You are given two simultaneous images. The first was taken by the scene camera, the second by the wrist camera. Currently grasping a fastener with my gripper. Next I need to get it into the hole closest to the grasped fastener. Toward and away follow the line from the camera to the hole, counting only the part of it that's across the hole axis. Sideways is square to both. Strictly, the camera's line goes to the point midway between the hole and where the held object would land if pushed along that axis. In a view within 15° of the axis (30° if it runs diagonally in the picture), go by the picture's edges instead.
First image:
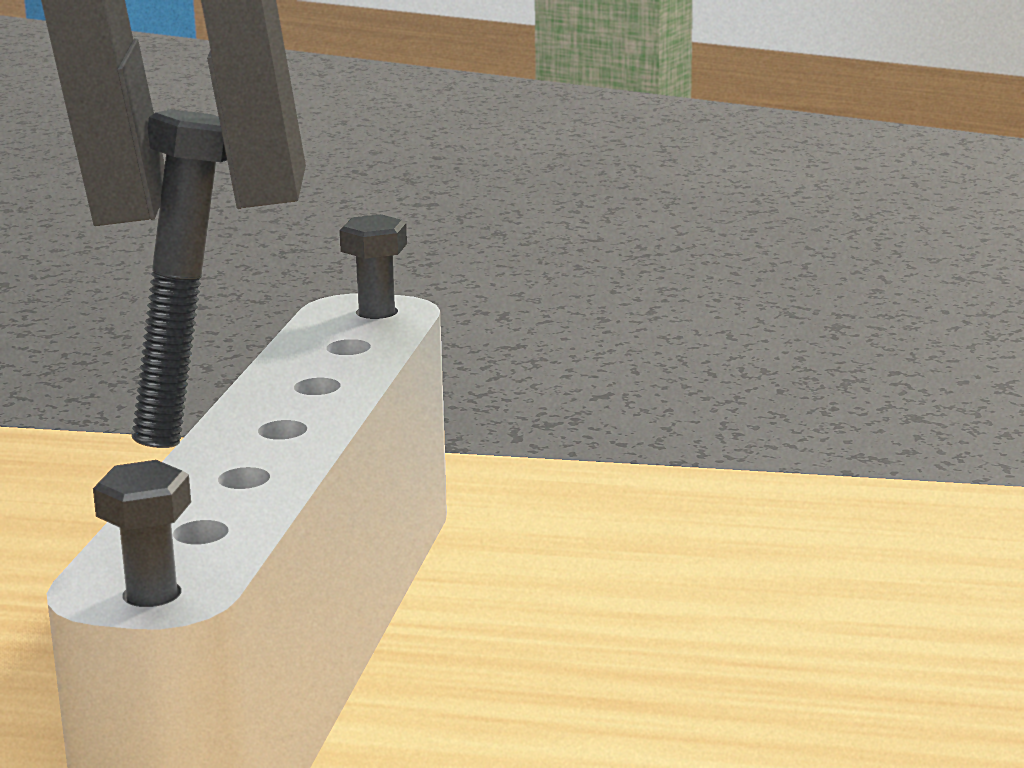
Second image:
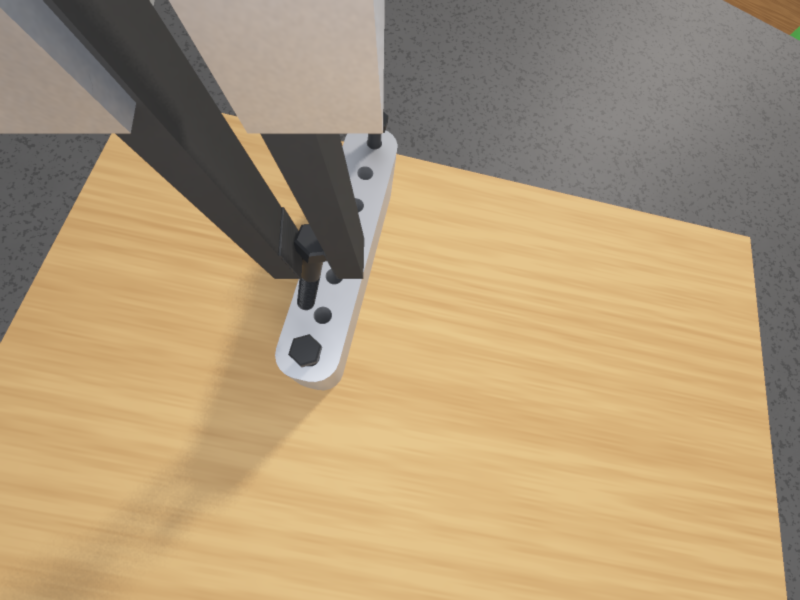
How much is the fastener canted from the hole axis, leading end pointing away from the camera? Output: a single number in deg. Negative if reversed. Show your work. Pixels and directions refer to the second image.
Leading end at (305, 302)
50 mm back along its center line: (315, 242)
If it were straight, that would be at (285, 256)
The difference has a component of 5.7 px further from the camera
At about 2.76 px/mm, that's 5.7 / 2.76 = 2.1 mm
Its upper end leans asin(2.1 / 50) = 2° that way, so its leading end points nearer to the camera
Answer: -2

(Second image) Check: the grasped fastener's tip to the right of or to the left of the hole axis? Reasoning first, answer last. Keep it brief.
Leading end at (305, 302), hole at (322, 315)
Gap along the axis ≈ 15.9 mm
Pushed straight in, it lands at (310, 312)
Its miss has a component of 10.8 px to the left
Scale that way ≈ 2.08 px/mm
Offset = 10.8 / 2.08 = 5.2 mm
Answer: left

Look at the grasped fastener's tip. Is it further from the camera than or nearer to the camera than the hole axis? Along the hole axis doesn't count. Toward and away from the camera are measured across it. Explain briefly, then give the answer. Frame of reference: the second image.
The second image: leading end at (305, 302), hole at (322, 315)
The first image: leading end at (155, 440), hole at (200, 532)
Let g be the gap along the axis, d the offset away from the second image's camera, and s the offset to the right in the second image
s ≈ -5.2 mm
In the second image it looks 7.8 mm out along the axis: 0.29 g + 0.96 d + 0.05 s = 7.8
In the first image it looks 15.3 mm out along the axis: 0.9 g + 0.42 d + 0.1 s = 15.3
Solving: g = 15.9 mm, d = 3.6 mm
Answer: further

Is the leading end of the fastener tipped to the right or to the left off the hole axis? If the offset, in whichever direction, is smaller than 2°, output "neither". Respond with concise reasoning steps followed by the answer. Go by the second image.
Leading end at (305, 302)
50 mm back along its center line: (315, 242)
If it were straight, that would be at (285, 256)
The difference has a component of 33.2 px to the right
At about 3.06 px/mm, that's 33.2 / 3.06 = 10.8 mm
Its upper end leans asin(10.8 / 50) = 12° that way, so its leading end points to the left
Answer: left

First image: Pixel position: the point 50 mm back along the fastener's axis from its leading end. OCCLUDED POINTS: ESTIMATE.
(194, 134)

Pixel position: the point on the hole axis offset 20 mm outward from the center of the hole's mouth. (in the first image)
(191, 419)

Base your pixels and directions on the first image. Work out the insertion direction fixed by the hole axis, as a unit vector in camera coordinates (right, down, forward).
[0.02, 0.93, 0.37]

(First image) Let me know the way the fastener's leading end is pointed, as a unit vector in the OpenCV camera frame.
[-0.16, 0.95, 0.25]

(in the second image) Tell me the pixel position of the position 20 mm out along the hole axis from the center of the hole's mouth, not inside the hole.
(318, 303)

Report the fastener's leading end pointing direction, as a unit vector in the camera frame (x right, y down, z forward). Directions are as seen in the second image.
[-0.28, 0.40, 0.87]

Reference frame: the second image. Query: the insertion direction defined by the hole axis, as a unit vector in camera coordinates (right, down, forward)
[-0.11, 0.29, 0.95]

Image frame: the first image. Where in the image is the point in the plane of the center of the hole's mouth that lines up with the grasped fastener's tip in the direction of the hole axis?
(164, 529)

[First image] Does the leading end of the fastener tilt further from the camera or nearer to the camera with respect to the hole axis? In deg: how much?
nearer, 5°

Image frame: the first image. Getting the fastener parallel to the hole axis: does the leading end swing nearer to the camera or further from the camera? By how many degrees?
further, 5°
